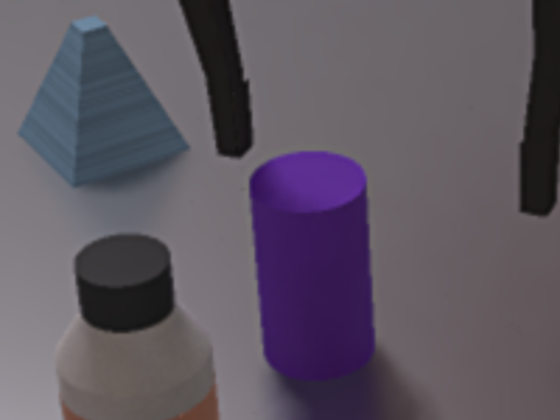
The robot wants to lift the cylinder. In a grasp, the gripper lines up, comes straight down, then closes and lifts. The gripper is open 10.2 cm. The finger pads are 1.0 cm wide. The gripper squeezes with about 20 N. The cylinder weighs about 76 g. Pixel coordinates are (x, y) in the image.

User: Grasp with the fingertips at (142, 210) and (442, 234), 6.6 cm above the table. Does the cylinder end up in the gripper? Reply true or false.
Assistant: false
